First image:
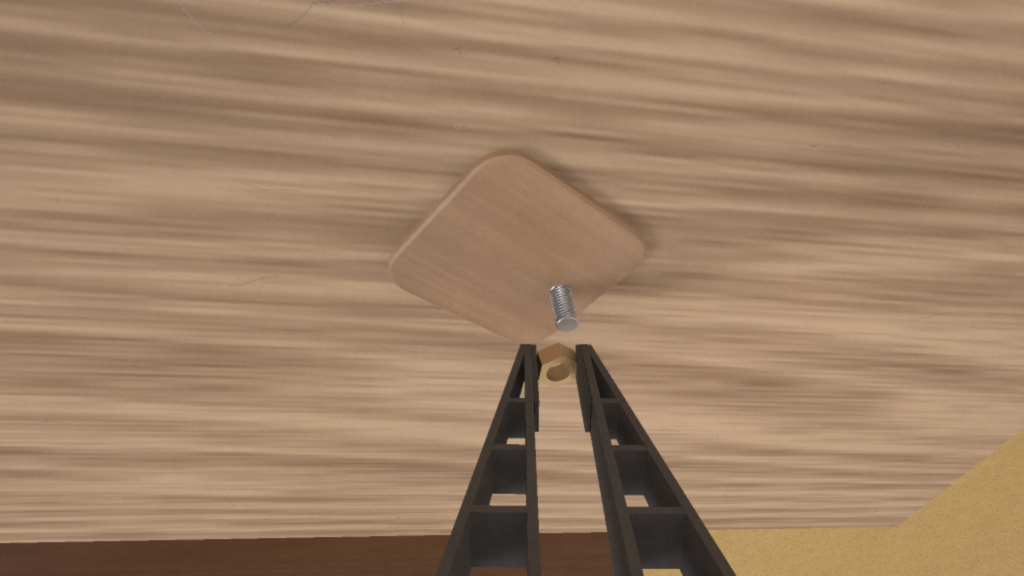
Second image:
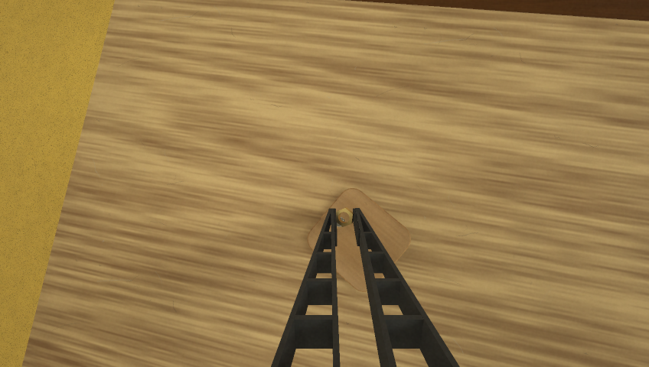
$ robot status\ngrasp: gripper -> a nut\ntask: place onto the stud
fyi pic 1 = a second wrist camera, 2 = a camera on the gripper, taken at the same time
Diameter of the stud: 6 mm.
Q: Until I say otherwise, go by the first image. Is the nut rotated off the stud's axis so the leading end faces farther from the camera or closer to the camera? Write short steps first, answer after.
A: Leading end at [553, 357]
10 mm back along its center line: [564, 386]
If it were straight, that would be at [559, 390]
The difference has a component of 2.3 px closer to the camera
At about 2.38 px/mm, that's 2.3 / 2.38 = 1.0 mm
Its tail end leans asin(1.0 / 10) = 6° that way, so its leading end points farther from the camera
Answer: Farther
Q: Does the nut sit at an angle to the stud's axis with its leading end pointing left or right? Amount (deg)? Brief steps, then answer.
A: Leading end at [553, 357]
10 mm back along its center line: [564, 386]
If it were straight, that would be at [559, 390]
The difference has a component of 5.8 px right
At about 4.13 px/mm, that's 5.8 / 4.13 = 1.4 mm
Its tail end leans asin(1.4 / 10) = 8° that way, so its leading end points left
Answer: 8° left
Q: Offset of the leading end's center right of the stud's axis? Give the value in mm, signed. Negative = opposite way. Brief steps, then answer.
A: Leading end at [553, 357], stud at [567, 325]
Gap along the axis ≈ 7.6 mm
Pushed straight on, it lands at [549, 335]
Its miss has a component of 19.4 px left
Scale that way ≈ 3.86 px/mm
Offset = 19.4 / 3.86 = 5.0 mm
Answer: -5.0
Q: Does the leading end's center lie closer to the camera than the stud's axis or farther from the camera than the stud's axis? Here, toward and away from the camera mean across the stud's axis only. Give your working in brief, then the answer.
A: Leading end at [553, 357], stud at [567, 325]
Gap along the axis ≈ 7.6 mm
Pushed straight on, it lands at [549, 335]
Its miss has a component of 6.3 px farther from the camera
Scale that way ≈ 2.46 px/mm
Offset = 6.3 / 2.46 = 2.6 mm
Answer: Farther
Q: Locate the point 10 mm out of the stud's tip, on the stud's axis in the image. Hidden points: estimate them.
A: [573, 355]
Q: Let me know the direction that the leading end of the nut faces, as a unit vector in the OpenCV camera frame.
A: [-0.22, -0.61, 0.76]
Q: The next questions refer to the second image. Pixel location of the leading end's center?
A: [345, 216]
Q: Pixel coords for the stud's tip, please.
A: [338, 222]
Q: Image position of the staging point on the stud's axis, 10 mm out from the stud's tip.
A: [337, 222]
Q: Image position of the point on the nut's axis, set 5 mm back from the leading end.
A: [343, 217]
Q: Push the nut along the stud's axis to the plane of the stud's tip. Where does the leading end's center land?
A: [346, 216]
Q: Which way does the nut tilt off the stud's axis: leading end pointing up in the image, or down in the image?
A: Up
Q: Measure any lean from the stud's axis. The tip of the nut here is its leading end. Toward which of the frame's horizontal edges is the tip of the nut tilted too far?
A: Toward the top edge
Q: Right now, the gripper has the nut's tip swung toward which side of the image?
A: Right
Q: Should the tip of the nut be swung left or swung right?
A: It should be swung left.
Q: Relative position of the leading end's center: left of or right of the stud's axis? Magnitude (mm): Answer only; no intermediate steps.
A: 4.5 mm right
